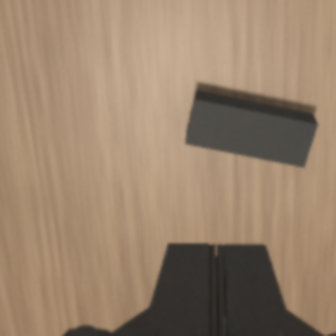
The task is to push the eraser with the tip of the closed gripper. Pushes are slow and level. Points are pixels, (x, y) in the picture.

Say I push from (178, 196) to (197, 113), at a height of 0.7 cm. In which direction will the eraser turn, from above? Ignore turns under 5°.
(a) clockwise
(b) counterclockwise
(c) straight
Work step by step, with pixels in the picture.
In the picture, it goes mostly up.
The center of mass is at (250, 128).
The push's line passes left of the center of mass.
Pushing up, left of the center of mass, turns it clockwise.
Answer: a
